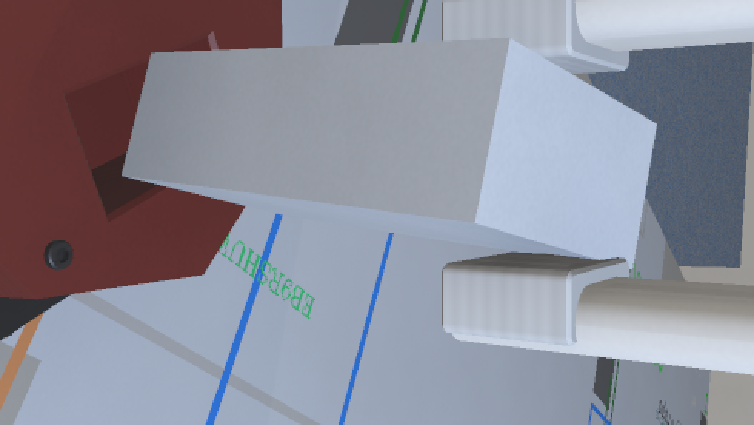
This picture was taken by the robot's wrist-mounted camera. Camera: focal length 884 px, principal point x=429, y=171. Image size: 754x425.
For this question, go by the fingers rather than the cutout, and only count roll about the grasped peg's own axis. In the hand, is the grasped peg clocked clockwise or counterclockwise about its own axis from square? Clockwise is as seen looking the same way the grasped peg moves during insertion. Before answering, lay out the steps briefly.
Across its leading end, its midline runs from x=213, y=198 to x=239, y=85
Square in the fingers, that would run from x=223, y=199 to x=228, y=82
So it's rolled about 13° clockwise
Final answer: Clockwise
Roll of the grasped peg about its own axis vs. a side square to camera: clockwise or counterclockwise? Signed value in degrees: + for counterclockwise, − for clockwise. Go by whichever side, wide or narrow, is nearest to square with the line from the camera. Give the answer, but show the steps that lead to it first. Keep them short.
Across its leading end, its midline runs from x=213, y=198 to x=239, y=85
Square to the camera, that would run from x=222, y=199 to x=230, y=83
So it's rolled about 11° clockwise
Final answer: -11
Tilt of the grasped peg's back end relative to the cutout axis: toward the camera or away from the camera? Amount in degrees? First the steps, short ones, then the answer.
If it were straight, the grasped peg would be seen about 49° from end-on
It's seen about 36° from end-on
Its back end leans 49 - 36 = 13° toward the camera, so its leading end points away from the camera
Final answer: Toward, 13 degrees
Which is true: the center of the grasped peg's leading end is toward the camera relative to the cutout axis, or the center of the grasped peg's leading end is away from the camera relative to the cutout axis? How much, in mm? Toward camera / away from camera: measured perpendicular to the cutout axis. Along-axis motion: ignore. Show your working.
Leading end at x=226, y=141, cutout at x=164, y=119
Gap along the axis ≈ 14.1 mm
Pushed straight in, it lands at x=169, y=144
Its miss has a component of 2.6 px away from the camera
Scale that way ≈ 3.77 px/mm
Offset = 2.6 / 3.77 = 0.7 mm
Final answer: Away, 0.7 mm
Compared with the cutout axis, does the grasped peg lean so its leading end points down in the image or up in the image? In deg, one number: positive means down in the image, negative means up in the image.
-4
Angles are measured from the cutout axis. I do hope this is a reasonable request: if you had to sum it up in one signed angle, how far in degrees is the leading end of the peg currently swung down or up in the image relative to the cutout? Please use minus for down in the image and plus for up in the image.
+4°
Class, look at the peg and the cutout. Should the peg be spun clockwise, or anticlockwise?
anticlockwise
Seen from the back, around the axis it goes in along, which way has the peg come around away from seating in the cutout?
Clockwise
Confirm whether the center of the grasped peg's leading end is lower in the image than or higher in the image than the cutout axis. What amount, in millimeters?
Lower, 4.9 mm
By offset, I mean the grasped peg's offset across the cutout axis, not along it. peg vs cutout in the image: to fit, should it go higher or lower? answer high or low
high
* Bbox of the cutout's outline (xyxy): [68, 36, 240, 215]
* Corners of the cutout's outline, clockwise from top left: x=68, y=94, x=211, y=36, x=240, y=138, x=110, y=215
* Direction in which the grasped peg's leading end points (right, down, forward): [-0.75, -0.07, 0.66]
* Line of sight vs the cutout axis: 46 degrees
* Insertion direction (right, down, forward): [-0.88, 0.03, 0.47]
